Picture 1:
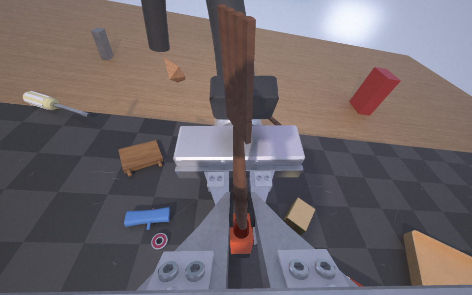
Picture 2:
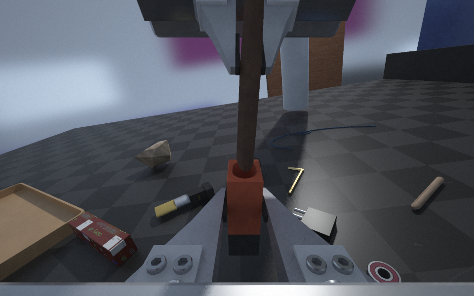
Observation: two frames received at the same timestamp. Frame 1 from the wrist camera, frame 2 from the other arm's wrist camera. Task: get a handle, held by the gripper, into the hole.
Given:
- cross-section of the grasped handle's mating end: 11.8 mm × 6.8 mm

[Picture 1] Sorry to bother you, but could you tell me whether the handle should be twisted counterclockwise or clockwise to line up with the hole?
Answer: Clockwise
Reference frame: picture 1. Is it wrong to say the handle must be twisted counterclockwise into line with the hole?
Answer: Yes
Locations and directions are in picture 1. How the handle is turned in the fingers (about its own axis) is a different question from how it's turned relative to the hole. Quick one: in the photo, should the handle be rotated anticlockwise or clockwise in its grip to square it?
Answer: It should be rotated clockwise in its grip.
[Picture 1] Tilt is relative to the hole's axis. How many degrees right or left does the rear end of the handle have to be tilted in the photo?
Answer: 2° right.
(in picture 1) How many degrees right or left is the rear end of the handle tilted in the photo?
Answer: 2° left.
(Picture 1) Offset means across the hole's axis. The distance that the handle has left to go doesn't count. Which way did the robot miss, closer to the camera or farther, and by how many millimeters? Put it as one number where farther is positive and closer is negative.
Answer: +1.3 mm
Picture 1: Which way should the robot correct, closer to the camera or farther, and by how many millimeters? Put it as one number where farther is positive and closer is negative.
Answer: -1.3 mm
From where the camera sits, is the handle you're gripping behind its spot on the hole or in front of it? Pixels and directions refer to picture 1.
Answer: Behind
